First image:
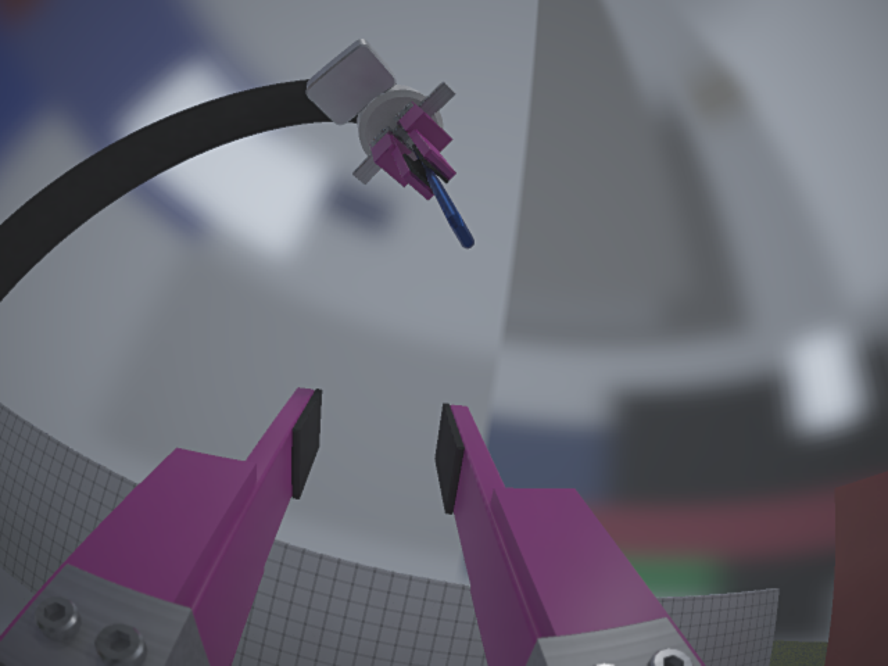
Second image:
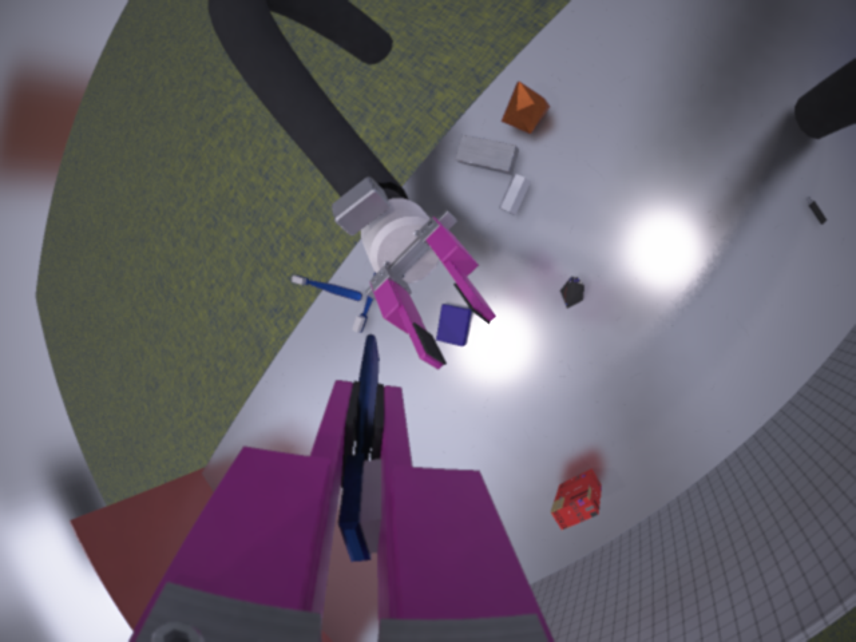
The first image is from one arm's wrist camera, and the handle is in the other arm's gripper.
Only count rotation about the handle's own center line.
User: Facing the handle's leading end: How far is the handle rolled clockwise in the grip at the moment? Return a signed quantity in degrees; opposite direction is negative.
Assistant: +16
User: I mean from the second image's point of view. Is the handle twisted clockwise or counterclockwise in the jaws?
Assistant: Counterclockwise
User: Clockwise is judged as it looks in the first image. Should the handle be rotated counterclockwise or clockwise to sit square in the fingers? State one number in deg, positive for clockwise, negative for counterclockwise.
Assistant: -16
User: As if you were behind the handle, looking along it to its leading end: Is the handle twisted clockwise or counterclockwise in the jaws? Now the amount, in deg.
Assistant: 16 degrees counterclockwise
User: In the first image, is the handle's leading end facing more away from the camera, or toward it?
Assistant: Toward
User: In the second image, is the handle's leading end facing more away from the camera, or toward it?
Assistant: Away
